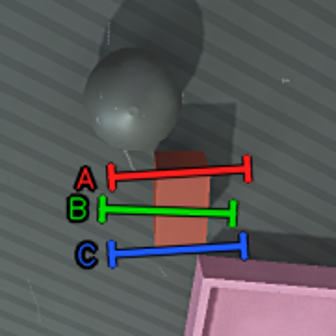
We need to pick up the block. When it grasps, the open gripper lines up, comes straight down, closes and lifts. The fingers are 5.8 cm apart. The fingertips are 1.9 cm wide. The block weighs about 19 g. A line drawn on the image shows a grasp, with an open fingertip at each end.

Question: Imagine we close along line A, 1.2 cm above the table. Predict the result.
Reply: It's held firmly, and lifts cleanly.
